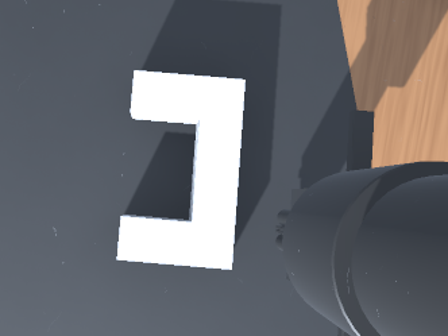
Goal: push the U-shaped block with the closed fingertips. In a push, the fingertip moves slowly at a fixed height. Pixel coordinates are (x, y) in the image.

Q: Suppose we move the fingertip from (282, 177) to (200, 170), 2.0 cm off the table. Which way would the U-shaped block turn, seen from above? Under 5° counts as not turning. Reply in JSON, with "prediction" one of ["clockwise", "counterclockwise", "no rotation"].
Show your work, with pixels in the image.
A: In the image, it goes mostly left.
The center of mass is at (191, 170).
The push's line passes through the center of mass.
Pushing left, through the center of mass, slides it with almost no turn.
Answer: {"prediction": "no rotation"}
